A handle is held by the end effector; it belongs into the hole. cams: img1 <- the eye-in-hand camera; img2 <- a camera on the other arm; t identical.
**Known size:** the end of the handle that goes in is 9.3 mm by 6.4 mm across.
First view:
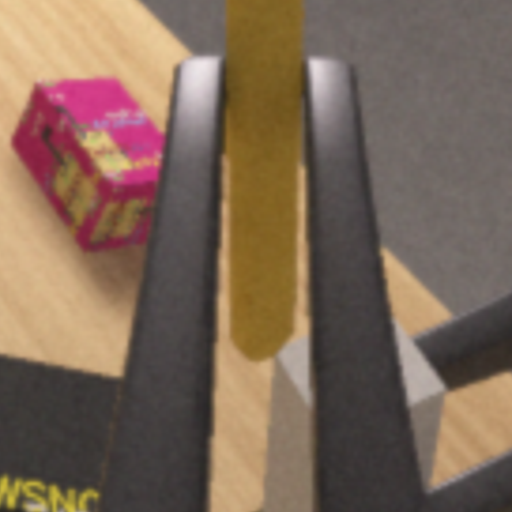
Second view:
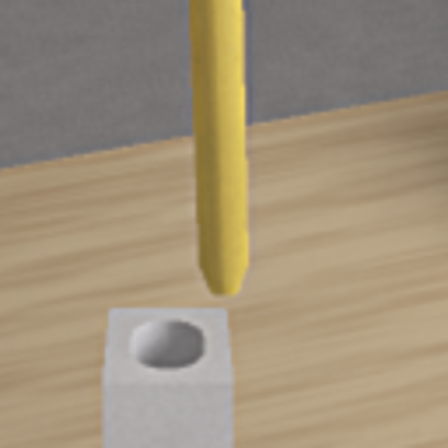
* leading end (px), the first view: [262, 347]
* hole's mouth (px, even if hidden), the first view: [358, 368]
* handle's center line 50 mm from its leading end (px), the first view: [264, 73]
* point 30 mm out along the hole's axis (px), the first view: [378, 202]
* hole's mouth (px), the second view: [168, 343]
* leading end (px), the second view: [224, 287]
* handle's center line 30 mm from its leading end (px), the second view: [217, 63]
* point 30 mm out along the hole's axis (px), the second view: [168, 112]
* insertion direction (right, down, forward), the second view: [0.00, 0.92, 0.38]
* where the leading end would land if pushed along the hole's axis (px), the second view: [223, 300]
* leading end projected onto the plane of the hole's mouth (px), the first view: [261, 356]
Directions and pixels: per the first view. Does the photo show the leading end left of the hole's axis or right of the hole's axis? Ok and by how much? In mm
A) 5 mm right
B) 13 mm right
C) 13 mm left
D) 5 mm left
C
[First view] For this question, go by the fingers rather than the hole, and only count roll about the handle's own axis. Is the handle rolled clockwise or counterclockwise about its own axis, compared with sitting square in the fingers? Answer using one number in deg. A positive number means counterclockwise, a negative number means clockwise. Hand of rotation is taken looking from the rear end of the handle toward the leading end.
26
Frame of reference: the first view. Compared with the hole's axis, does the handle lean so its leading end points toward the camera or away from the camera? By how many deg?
away, 5°
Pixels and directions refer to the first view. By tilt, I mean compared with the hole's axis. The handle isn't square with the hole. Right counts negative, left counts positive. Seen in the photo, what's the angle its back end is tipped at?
2°
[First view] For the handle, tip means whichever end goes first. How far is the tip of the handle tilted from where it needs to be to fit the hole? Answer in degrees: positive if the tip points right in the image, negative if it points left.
+2°
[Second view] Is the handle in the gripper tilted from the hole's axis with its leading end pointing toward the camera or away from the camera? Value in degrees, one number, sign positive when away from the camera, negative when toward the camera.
-4
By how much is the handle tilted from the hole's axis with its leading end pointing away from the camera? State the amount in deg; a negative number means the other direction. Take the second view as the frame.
-4
